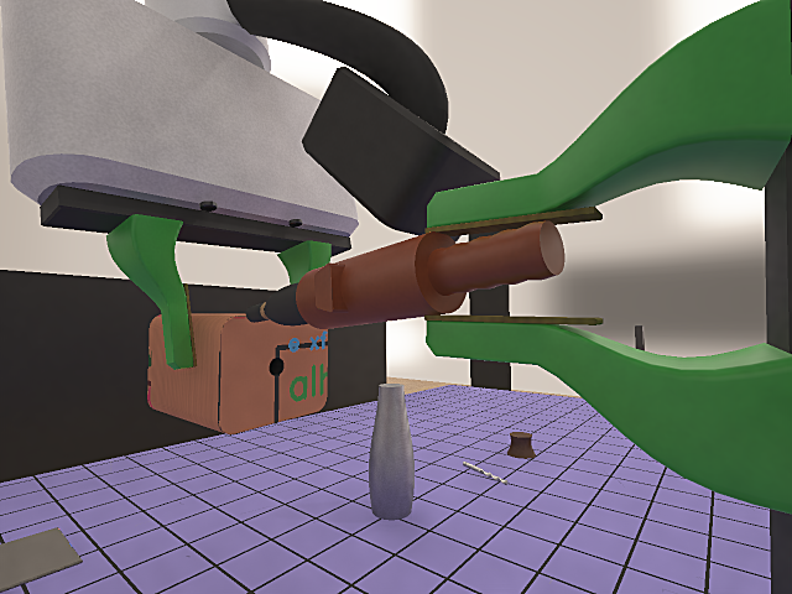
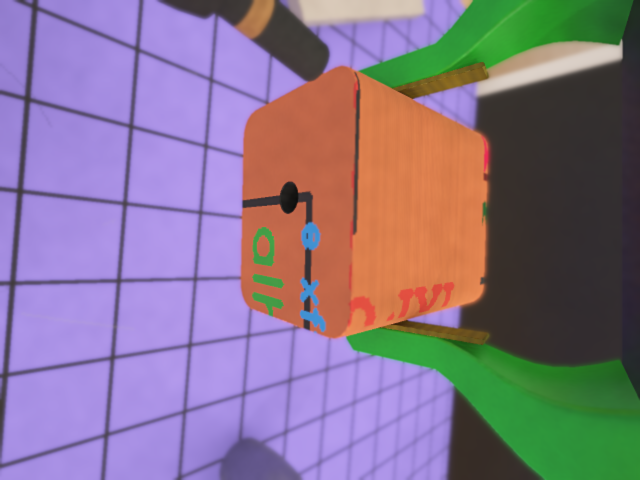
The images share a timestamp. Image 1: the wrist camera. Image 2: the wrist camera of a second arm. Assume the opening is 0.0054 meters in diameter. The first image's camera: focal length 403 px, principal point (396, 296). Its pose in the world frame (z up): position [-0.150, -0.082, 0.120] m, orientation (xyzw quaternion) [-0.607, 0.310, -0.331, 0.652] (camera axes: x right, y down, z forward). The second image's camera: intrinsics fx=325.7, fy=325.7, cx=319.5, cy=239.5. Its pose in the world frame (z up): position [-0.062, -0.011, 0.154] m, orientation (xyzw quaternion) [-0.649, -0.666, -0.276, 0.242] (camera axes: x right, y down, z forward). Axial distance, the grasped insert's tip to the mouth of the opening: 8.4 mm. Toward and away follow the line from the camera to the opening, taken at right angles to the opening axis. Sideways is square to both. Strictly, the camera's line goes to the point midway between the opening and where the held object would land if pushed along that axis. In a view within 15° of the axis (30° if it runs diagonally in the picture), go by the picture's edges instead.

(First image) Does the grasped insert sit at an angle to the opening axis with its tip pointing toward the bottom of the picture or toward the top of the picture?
Down
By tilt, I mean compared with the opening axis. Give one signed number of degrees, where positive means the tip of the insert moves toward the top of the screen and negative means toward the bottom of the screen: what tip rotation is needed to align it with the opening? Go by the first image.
5.3
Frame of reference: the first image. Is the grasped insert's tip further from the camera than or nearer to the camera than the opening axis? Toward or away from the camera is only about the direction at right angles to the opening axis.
Nearer
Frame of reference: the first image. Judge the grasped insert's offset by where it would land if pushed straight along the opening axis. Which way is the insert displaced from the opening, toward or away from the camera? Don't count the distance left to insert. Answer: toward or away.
toward
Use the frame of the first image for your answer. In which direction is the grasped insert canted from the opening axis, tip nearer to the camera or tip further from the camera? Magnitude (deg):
Further, 10.3°
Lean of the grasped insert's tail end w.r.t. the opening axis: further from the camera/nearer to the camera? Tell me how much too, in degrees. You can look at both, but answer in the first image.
Nearer, 10.3°
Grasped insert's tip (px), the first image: (253, 314)
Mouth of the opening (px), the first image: (276, 366)
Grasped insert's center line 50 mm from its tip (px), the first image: (371, 288)
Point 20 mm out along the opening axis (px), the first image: (320, 373)
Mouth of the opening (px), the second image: (288, 197)
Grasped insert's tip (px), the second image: (315, 63)
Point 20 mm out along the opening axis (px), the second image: (171, 184)
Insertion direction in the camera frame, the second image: [0.75, 0.01, 0.66]
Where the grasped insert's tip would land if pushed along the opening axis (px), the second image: (361, 85)
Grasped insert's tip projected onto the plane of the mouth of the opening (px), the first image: (236, 313)
